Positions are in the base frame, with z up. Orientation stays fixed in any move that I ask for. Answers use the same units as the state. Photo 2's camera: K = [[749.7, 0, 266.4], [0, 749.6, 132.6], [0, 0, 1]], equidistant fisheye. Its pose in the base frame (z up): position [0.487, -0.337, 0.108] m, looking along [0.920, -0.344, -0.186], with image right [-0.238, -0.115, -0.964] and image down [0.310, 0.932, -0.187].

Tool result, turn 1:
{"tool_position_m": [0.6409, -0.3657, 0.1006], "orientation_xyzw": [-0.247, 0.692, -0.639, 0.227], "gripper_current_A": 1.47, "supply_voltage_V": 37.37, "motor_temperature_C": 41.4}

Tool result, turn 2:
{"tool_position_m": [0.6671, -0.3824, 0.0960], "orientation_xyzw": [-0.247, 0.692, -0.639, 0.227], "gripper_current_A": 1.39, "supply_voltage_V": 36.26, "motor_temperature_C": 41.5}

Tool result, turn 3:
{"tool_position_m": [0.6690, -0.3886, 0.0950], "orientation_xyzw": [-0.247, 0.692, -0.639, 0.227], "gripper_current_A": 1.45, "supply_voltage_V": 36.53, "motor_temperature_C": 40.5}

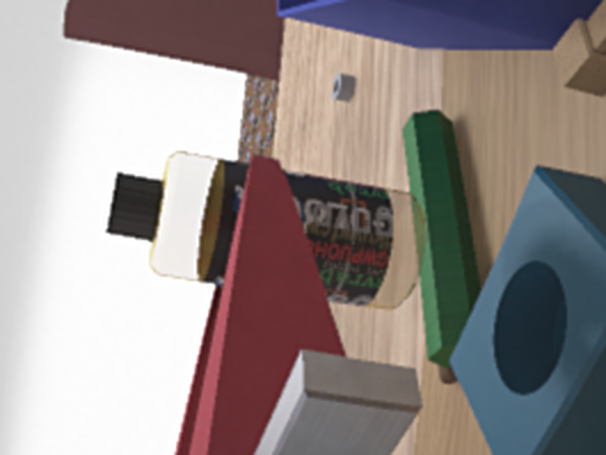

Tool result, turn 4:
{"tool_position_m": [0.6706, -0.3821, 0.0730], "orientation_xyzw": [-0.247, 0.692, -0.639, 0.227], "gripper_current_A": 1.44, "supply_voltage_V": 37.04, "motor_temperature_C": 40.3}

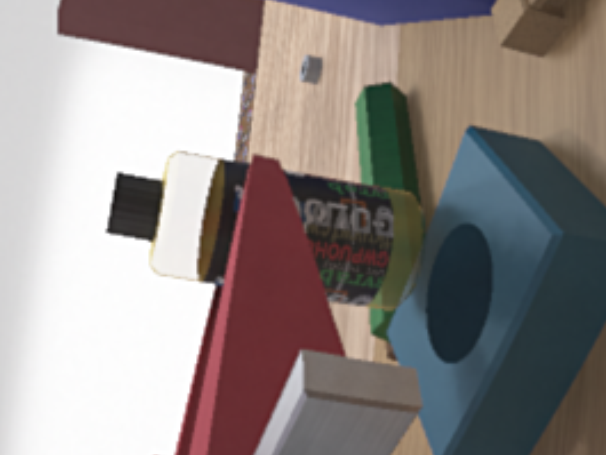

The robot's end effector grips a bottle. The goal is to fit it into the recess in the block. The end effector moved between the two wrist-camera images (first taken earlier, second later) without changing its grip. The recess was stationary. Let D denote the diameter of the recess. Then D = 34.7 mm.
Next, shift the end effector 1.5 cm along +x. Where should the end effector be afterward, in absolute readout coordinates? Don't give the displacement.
[0.6856, -0.3821, 0.0730]
